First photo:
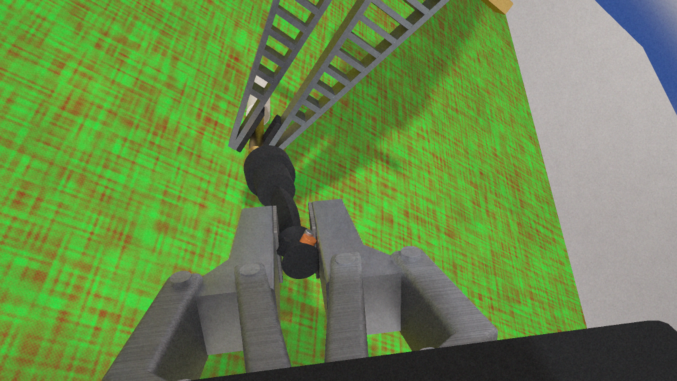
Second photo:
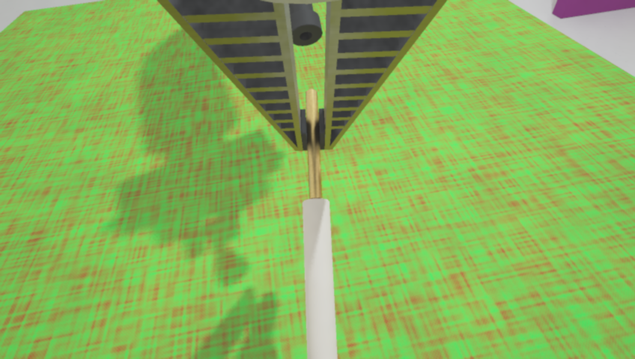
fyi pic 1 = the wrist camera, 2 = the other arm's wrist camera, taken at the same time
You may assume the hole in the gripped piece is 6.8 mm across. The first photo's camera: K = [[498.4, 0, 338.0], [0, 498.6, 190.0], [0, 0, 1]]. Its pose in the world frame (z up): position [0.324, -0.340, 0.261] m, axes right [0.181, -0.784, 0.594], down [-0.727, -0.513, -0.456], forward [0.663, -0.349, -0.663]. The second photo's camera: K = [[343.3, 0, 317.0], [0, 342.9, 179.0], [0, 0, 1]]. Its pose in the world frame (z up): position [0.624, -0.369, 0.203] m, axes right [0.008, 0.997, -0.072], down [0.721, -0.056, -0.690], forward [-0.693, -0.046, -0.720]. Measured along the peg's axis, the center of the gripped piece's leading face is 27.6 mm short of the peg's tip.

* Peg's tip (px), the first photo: (255, 153)
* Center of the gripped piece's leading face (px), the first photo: (267, 167)
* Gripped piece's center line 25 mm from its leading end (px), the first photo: (278, 197)
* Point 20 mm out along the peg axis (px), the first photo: (254, 172)
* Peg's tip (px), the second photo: (311, 90)
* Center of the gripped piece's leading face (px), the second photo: (305, 36)
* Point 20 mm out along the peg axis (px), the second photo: (309, 57)
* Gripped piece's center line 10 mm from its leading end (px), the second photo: (302, 19)
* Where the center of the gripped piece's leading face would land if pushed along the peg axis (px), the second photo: (307, 83)
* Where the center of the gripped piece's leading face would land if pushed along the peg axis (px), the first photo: (267, 142)

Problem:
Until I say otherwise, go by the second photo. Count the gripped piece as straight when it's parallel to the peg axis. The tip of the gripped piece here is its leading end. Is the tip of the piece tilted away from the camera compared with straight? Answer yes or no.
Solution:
yes

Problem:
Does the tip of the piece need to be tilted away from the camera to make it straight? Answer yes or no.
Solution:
no

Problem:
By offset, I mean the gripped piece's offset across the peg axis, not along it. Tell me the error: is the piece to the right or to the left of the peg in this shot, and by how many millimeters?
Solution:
To the left, 2 millimeters

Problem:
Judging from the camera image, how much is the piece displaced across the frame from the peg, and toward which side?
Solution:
2 mm toward the left

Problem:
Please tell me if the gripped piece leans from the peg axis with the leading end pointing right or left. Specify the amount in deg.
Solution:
8 deg right

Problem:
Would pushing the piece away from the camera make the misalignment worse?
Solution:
No

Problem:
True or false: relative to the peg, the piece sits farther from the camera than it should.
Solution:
False
